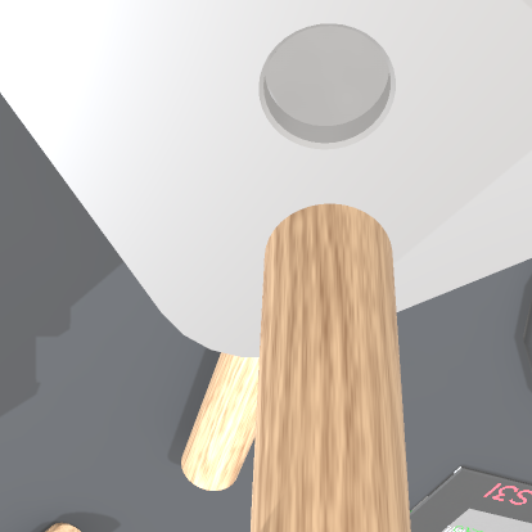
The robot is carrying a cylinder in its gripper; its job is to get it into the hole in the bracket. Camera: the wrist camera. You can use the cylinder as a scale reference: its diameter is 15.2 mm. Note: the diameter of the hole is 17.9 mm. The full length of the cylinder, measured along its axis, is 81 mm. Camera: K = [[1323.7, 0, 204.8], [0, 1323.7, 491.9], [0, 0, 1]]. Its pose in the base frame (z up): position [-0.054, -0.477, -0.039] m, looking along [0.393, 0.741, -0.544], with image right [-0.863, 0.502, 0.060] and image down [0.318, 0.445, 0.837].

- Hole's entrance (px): [326, 88]
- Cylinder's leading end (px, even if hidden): [328, 252]
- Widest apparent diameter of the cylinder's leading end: 106 px
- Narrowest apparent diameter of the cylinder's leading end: 88 px
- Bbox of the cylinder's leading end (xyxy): [275, 207, 381, 295]
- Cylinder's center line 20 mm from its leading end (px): [328, 358]
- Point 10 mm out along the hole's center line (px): [327, 125]
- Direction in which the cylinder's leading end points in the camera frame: [0.06, -0.71, 0.71]
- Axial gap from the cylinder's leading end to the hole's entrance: 39.9 mm
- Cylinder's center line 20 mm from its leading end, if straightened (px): [328, 358]
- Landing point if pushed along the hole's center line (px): [327, 89]
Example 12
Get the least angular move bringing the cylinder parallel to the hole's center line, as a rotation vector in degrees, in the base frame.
[0, 0, 0]
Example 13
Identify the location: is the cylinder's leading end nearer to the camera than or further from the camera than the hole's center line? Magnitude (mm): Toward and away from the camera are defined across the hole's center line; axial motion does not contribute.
0.0 mm
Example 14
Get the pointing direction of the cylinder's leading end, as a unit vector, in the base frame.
[0.00, 0.24, -0.97]
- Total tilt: 0°
